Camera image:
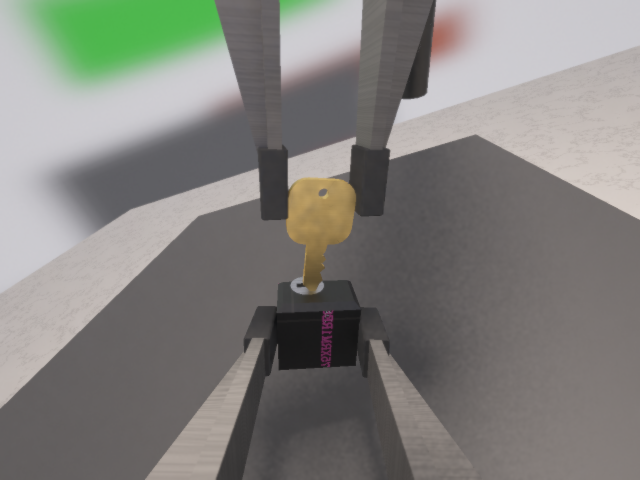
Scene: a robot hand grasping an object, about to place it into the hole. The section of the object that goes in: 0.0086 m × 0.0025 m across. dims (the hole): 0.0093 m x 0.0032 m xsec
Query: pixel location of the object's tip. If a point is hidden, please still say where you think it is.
(312, 289)
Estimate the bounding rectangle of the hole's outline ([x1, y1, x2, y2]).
[296, 282, 318, 287]
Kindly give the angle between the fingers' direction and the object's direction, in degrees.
4 degrees
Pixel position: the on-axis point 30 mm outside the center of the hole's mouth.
(308, 221)
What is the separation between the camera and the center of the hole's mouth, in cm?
13.0 cm
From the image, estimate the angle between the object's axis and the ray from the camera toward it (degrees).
57 degrees
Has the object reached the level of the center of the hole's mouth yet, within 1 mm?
yes
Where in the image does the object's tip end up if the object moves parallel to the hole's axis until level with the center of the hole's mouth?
(312, 289)
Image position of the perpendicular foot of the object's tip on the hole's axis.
(307, 284)
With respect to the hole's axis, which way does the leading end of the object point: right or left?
left
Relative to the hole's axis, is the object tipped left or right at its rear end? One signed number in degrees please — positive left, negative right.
-4
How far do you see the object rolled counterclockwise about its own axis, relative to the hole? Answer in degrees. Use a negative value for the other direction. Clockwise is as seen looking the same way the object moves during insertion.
5
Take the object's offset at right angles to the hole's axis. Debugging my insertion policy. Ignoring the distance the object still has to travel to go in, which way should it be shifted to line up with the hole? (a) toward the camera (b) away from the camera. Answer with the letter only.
b
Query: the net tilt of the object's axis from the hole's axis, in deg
4 degrees
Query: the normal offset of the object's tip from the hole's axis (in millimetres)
4.1 mm
